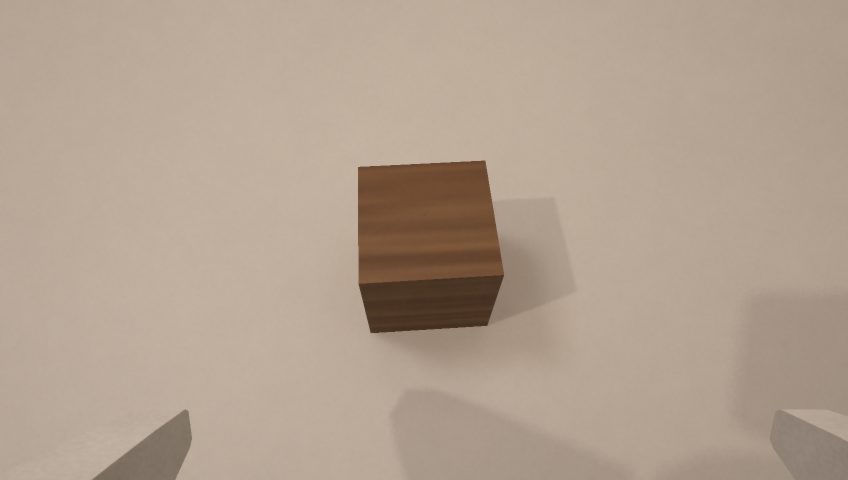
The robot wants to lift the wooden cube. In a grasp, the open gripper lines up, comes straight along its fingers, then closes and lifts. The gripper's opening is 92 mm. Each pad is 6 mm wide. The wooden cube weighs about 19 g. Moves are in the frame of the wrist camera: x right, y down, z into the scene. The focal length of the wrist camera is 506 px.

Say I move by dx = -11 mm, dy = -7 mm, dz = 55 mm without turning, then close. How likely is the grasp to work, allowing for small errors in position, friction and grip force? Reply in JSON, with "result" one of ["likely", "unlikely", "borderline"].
{"result": "borderline"}

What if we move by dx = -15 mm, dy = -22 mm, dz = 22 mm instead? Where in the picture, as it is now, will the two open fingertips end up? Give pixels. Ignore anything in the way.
(163, 274) and (621, 276)

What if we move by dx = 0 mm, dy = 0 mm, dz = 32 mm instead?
(258, 372) and (675, 372)

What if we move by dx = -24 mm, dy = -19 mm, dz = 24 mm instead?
(124, 287) and (574, 288)

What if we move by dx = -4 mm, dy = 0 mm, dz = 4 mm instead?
(173, 416) and (729, 416)

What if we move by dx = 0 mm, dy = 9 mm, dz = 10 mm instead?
(215, 455) and (735, 455)

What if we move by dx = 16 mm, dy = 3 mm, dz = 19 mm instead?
(317, 406) and (785, 406)
